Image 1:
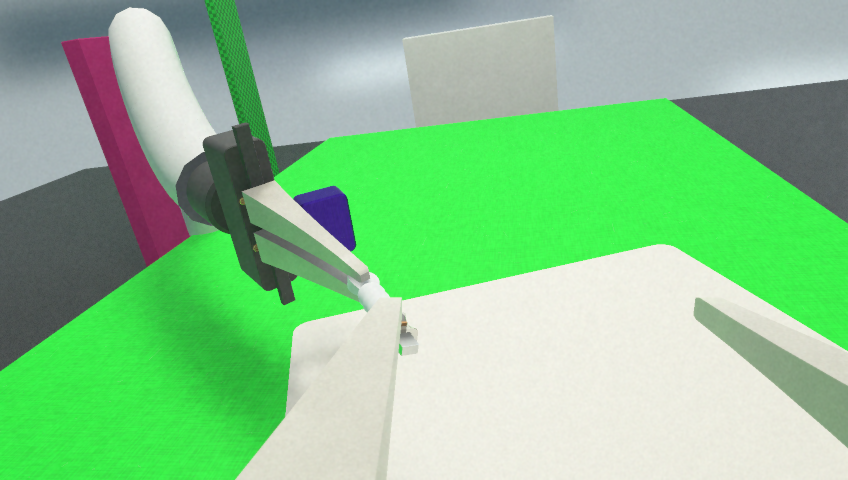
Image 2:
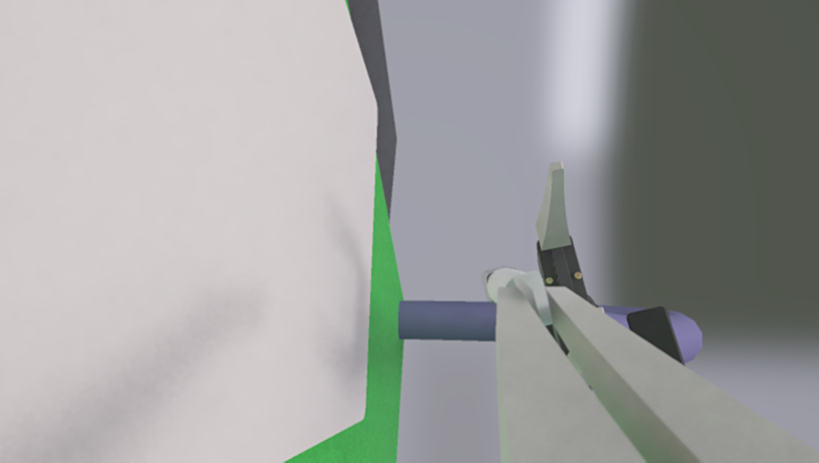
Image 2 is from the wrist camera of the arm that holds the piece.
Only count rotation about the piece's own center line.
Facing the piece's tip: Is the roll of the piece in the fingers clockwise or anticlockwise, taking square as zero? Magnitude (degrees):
clockwise, 14 deg
